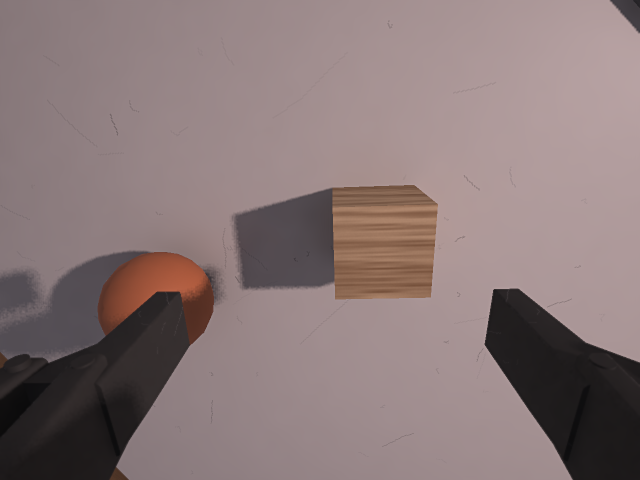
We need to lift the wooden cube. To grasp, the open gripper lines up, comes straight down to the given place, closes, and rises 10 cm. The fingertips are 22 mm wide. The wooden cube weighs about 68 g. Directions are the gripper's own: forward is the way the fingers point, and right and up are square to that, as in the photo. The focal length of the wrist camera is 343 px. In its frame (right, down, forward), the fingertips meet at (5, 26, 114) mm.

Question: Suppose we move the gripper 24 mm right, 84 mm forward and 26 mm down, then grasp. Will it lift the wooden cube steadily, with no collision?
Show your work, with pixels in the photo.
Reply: Open fingertips: (289, 278) and (462, 277)
Their height above the table: 21 mm
Way in: clear.
The fingers overlap it by 27 mm from their tips.
Width at the pads: 47 mm
Once gripped, the pads press on it head-on.
Weight: about 68 g
Center of mass: (377, 238), 22 mm horizontally from the middle of where it's gripped
The pads can hold that.
Answer: Yes

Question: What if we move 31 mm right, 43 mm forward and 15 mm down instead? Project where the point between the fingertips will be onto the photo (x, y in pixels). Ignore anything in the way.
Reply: (401, 295)

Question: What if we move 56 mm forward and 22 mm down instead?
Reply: (334, 296)

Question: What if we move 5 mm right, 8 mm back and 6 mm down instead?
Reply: (350, 347)

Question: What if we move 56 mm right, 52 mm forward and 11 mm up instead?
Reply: (455, 235)
